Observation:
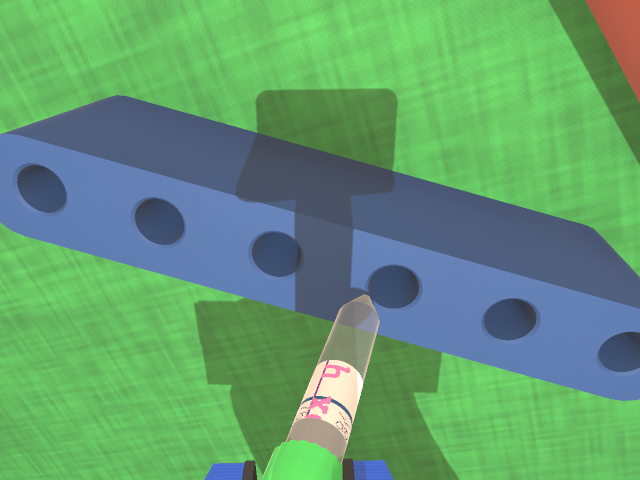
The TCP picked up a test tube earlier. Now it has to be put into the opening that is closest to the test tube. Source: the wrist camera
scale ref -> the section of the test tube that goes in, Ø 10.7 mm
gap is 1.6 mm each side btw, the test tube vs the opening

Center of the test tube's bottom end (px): [365, 298]
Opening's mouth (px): [393, 289]
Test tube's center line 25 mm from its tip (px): [344, 359]
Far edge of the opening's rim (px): [393, 310]
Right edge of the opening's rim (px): [419, 289]
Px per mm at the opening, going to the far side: 3.1
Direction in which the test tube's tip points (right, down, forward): [0.27, -0.44, 0.86]
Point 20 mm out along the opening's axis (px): [395, 334]
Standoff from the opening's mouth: 3.1 mm
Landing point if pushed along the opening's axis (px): [365, 292]
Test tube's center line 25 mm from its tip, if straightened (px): [361, 360]

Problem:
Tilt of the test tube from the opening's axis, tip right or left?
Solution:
Right

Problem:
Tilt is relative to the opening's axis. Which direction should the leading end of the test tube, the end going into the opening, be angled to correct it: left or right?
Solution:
left

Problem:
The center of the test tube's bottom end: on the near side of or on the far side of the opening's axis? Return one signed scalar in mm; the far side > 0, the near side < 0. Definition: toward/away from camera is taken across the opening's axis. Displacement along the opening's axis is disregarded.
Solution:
1.3
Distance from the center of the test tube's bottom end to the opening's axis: 7.7 mm
